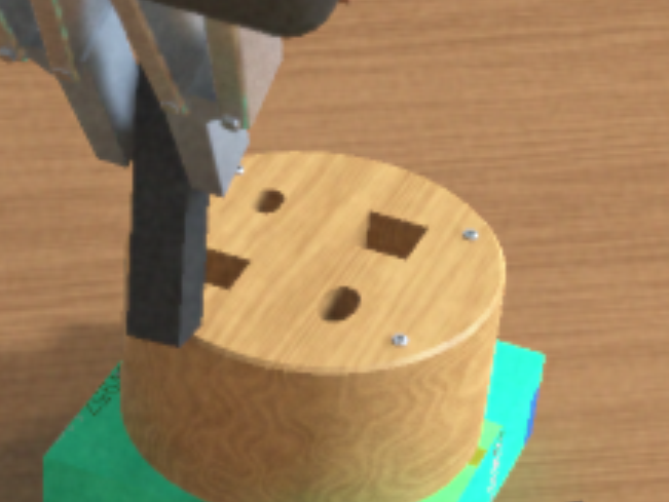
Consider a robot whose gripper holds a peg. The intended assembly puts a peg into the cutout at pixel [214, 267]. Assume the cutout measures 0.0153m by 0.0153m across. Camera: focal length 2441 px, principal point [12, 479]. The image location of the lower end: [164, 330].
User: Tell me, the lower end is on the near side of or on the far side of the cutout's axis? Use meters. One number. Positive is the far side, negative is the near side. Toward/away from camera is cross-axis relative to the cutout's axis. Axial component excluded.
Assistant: -0.0335
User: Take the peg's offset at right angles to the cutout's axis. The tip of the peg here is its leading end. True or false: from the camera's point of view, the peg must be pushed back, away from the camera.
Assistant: True
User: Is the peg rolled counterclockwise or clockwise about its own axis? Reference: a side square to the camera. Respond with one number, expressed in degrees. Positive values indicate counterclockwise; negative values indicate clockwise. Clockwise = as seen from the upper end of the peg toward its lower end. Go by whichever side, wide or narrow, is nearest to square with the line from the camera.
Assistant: -23
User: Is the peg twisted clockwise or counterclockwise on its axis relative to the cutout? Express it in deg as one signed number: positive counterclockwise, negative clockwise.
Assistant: 0
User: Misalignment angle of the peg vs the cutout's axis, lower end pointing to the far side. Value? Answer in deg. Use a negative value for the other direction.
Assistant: -12
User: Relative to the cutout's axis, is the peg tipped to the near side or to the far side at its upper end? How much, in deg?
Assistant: Far side, 12°
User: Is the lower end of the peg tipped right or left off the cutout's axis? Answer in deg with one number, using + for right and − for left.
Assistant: 0
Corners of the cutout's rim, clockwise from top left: [200, 245], [251, 260], [228, 290], [176, 274]
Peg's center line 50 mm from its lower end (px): [172, 151]
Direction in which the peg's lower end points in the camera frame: [-0.01, 0.87, 0.49]
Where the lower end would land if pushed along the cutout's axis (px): [164, 340]
